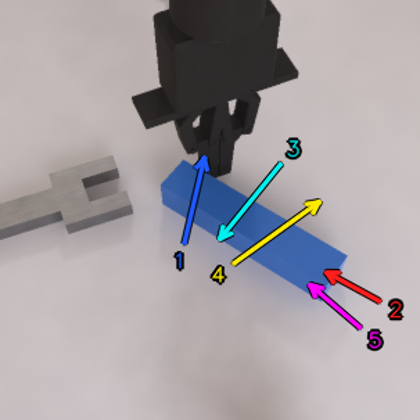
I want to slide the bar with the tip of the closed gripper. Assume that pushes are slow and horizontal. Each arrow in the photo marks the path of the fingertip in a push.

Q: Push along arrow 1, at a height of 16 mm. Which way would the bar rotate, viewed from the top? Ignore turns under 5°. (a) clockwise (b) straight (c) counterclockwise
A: a
